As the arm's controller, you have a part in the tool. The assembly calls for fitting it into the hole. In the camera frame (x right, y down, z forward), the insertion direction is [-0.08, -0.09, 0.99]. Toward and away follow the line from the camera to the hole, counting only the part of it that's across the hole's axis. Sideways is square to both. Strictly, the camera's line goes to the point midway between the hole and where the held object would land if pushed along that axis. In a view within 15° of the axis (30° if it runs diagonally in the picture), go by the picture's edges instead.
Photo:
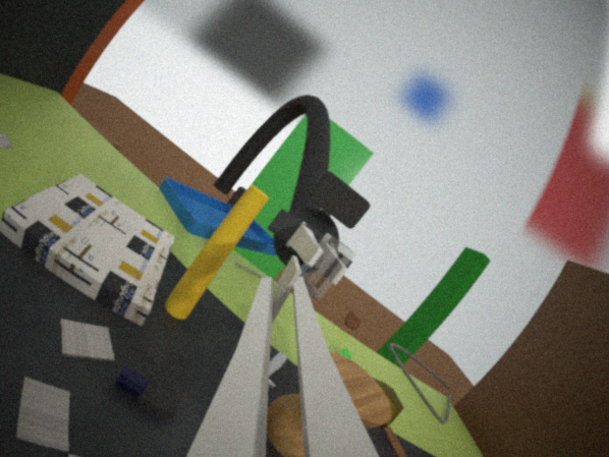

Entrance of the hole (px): [329, 271]
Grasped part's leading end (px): [283, 277]
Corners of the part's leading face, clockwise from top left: [292, 255], [296, 257], [273, 298], [269, 296]
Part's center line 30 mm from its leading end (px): [283, 296]
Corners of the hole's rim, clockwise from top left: [340, 252], [343, 255], [317, 289], [314, 286]
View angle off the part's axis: 14.3°
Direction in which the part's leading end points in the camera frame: [-0.04, -0.06, 1.00]
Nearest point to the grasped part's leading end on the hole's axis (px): [337, 281]
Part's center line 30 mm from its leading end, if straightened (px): [286, 298]
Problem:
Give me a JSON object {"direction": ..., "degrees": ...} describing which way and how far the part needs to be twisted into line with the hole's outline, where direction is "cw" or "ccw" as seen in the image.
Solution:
{"direction": "cw", "degrees": 8.6}
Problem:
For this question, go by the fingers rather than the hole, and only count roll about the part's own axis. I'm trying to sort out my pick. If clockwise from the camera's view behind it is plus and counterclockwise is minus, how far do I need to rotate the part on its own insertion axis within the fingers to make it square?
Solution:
-29.7°
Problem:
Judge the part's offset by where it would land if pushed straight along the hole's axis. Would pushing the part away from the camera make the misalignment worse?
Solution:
No
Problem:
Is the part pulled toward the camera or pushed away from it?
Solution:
pulled
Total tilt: 2.6°
